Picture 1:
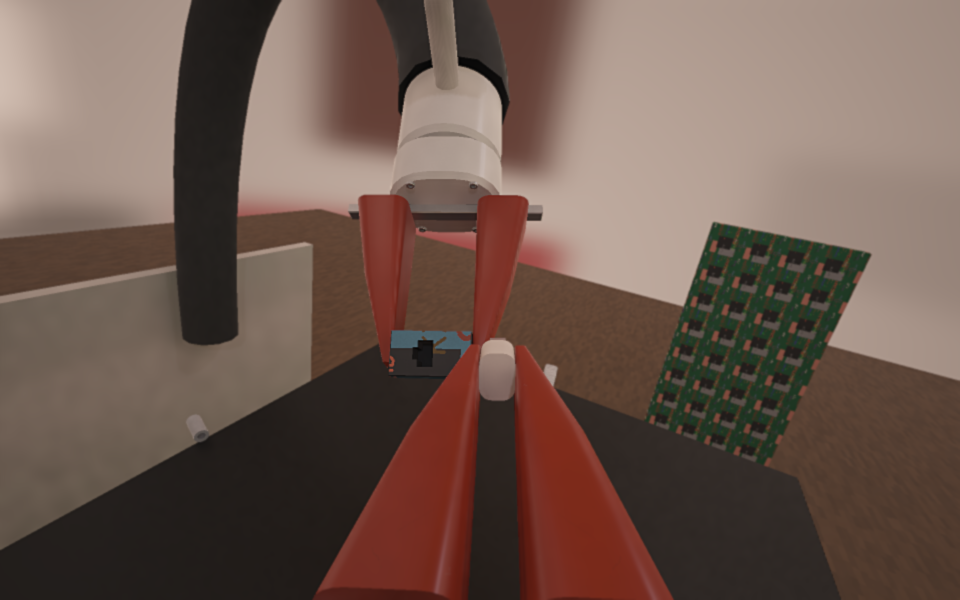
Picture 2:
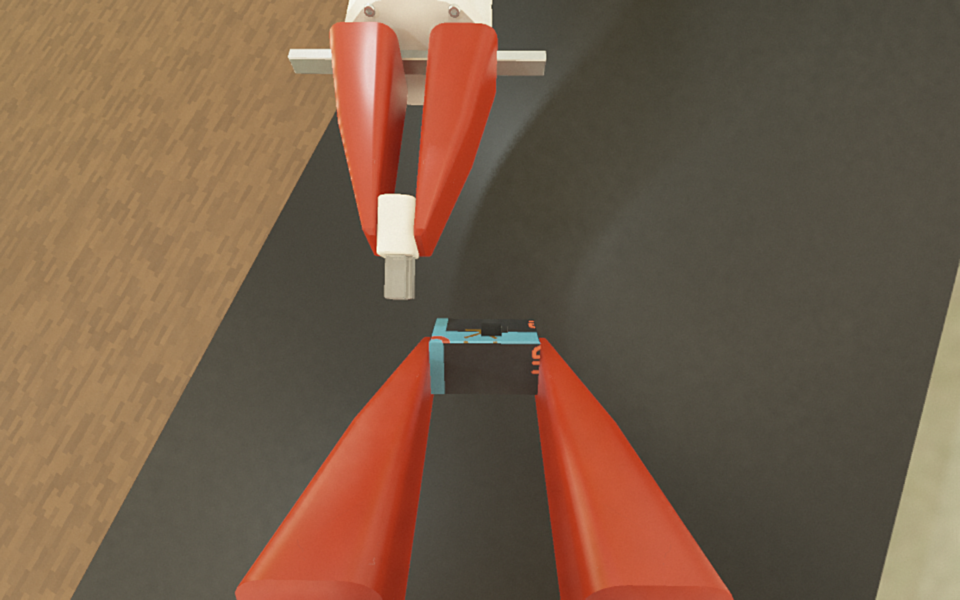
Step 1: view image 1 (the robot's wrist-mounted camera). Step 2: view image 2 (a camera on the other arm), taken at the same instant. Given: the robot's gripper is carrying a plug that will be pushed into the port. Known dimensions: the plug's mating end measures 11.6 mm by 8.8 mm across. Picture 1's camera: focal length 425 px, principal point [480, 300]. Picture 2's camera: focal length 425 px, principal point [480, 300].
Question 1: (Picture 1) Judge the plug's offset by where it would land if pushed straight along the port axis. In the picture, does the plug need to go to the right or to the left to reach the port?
It needs to go to the left.
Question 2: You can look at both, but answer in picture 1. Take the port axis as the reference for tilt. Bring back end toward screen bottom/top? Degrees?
Toward screen top, 21°
